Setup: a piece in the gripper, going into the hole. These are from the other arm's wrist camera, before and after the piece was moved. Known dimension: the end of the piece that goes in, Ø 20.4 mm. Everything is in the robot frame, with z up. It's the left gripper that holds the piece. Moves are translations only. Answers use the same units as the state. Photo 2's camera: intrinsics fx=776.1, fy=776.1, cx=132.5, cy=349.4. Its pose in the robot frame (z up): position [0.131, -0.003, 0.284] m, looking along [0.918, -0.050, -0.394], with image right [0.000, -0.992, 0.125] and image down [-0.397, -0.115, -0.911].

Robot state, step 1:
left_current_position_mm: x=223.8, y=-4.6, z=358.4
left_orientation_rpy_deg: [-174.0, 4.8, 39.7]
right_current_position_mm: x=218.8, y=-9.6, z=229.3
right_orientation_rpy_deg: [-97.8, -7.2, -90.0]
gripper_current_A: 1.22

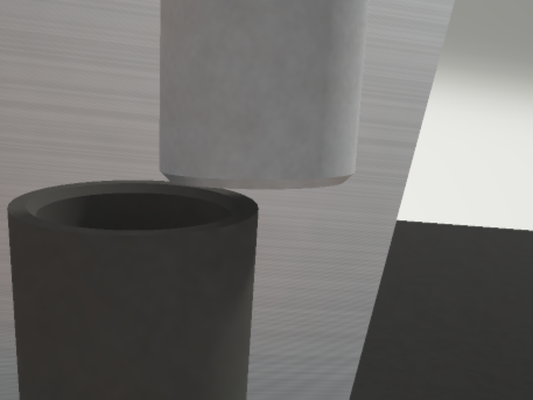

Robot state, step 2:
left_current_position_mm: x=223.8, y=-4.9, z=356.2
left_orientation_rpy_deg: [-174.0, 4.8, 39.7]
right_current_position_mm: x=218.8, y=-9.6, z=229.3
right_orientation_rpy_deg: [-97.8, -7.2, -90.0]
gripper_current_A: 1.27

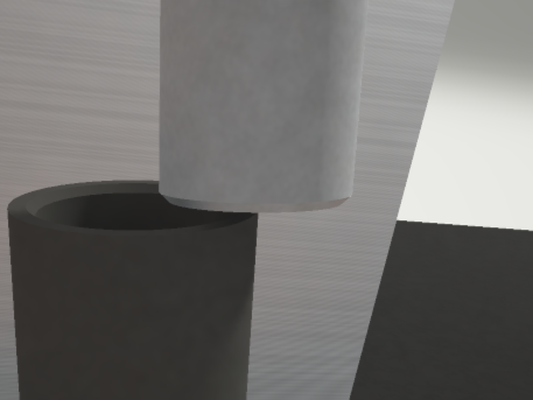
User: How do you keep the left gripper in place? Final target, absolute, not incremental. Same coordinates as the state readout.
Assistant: x=223.8, y=-4.9, z=356.2
